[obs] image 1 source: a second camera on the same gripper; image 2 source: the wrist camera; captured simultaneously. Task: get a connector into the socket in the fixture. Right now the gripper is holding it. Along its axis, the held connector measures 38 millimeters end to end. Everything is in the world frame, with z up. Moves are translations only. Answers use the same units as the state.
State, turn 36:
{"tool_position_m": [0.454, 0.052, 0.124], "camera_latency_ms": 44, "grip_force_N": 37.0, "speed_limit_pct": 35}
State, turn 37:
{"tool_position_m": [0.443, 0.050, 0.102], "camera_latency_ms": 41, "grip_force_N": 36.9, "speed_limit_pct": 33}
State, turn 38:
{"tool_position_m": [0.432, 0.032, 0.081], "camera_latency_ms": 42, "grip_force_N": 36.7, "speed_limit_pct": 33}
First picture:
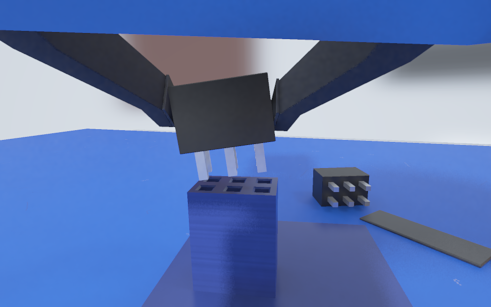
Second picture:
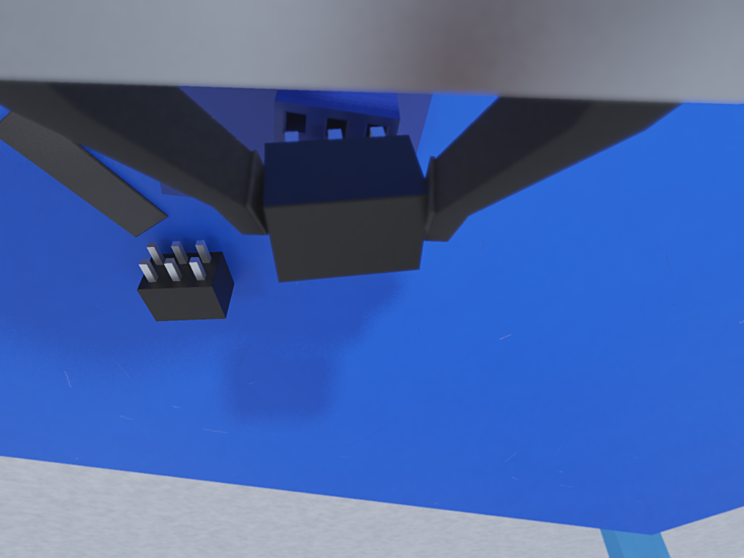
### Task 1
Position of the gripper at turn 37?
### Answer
[0.443, 0.050, 0.102]
